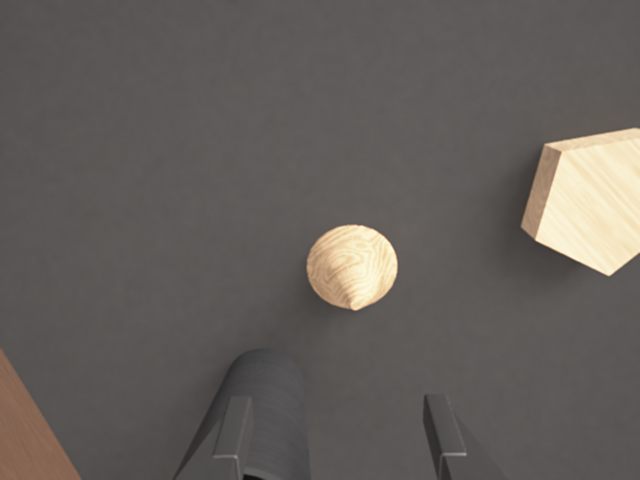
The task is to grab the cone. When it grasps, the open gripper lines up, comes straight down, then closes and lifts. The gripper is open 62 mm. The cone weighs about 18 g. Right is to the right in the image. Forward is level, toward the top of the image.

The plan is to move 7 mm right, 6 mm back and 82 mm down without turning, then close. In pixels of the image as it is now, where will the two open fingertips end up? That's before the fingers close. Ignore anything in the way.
(289, 314) and (408, 312)

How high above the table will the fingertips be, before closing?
17 mm

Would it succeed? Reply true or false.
false

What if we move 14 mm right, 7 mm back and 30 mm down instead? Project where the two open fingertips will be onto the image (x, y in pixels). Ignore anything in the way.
(295, 377) and (441, 375)

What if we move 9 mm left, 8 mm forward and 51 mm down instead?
(248, 320) and (384, 318)

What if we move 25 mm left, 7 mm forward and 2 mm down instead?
(185, 390) and (355, 387)

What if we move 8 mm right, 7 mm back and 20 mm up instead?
(268, 468) and (455, 467)
